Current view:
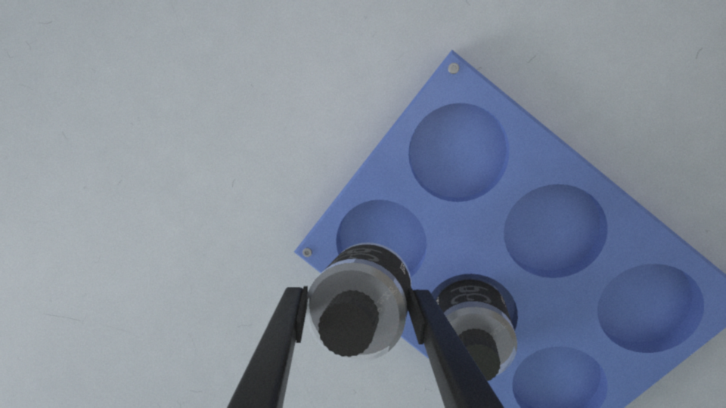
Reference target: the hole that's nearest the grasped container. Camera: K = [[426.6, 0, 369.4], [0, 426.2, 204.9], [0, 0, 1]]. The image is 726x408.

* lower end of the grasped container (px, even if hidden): x=370, y=282
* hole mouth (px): x=380, y=244
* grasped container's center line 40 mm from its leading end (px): x=350, y=320
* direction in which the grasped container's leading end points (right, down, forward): [0.16, -0.12, 0.98]
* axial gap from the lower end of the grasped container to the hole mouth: 3.0 cm
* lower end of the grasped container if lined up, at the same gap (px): x=371, y=267
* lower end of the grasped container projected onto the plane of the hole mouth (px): x=379, y=257
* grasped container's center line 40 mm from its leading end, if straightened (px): x=350, y=333

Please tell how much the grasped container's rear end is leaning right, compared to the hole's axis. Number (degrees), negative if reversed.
-2

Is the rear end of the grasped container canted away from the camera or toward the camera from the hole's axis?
toward

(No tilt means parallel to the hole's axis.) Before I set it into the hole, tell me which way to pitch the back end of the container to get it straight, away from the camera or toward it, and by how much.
Away from the camera by 6°

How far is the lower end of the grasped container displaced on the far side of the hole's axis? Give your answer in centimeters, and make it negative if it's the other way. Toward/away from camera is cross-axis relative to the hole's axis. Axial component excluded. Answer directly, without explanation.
0.6

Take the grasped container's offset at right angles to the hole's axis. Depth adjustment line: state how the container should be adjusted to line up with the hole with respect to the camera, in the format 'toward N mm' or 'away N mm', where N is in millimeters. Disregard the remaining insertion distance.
toward 6 mm
